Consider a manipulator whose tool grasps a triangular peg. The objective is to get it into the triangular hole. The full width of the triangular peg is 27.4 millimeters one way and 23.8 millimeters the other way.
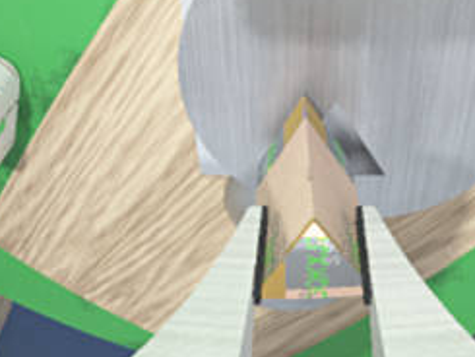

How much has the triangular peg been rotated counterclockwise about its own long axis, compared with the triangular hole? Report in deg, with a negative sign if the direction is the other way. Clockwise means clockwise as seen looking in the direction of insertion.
1
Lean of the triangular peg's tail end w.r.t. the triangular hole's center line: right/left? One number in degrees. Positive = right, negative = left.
4
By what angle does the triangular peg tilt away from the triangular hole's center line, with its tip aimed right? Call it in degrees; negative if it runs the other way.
-4
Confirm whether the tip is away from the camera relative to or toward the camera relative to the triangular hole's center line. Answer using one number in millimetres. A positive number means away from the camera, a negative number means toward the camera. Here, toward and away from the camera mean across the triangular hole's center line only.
-7.3
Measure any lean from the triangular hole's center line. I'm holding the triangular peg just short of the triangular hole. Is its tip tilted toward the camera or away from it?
Away from the camera.
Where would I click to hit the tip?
(304, 141)
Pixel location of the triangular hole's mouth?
(334, 152)
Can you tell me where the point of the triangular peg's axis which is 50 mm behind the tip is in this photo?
(313, 270)
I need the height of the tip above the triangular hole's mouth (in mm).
3.7 mm
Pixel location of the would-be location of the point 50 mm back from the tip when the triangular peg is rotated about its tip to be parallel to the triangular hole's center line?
(297, 282)
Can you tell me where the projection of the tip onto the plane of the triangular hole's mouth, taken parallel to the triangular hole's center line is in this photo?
(304, 133)
